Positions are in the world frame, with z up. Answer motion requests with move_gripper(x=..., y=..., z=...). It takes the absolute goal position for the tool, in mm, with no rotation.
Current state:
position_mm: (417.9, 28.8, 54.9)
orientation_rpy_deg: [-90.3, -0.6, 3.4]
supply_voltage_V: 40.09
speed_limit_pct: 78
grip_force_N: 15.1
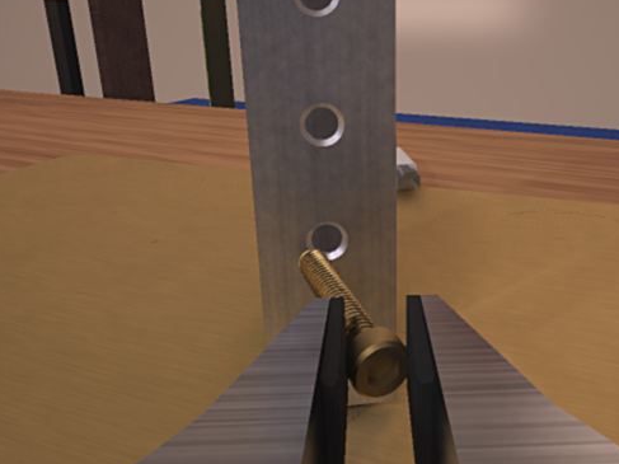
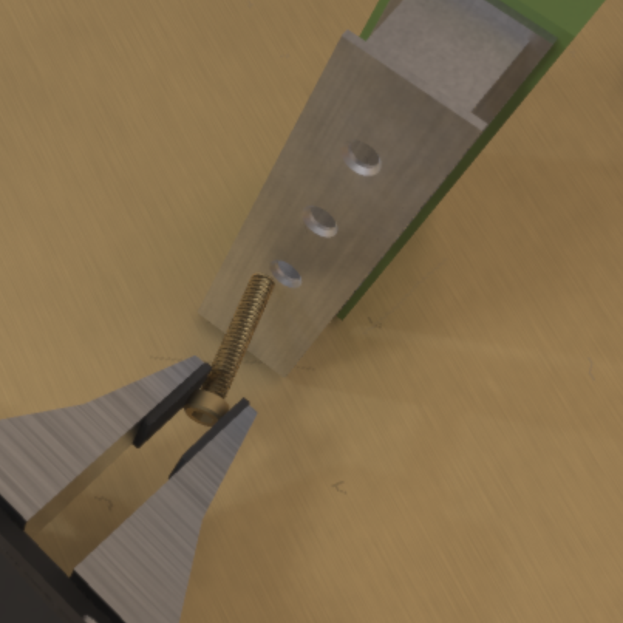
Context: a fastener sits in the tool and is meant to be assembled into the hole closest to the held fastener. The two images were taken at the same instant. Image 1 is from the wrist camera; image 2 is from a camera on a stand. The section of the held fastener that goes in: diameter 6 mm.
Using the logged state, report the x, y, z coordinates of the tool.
(417.9, 28.8, 54.9)
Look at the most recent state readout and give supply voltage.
40.09 V
